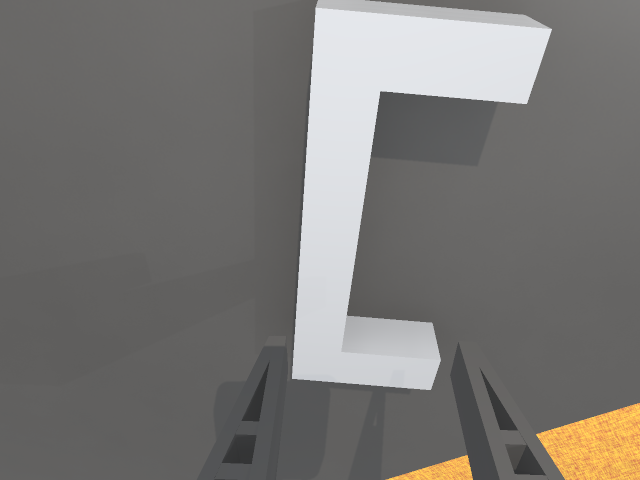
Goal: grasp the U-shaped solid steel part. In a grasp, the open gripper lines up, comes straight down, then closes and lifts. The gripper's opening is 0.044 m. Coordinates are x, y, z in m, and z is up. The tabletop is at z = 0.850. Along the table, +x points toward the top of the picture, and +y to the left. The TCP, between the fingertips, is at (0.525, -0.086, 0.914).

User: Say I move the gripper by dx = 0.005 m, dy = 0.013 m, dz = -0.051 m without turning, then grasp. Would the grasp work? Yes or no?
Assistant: Yes

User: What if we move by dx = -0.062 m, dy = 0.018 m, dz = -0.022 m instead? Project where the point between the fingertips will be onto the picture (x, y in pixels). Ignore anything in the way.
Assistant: (310, 420)

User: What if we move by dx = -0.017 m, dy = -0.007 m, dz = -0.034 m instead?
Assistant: (383, 314)

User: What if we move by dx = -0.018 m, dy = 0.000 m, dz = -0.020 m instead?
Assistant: (363, 344)

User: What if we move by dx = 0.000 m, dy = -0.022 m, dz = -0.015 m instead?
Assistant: (444, 317)
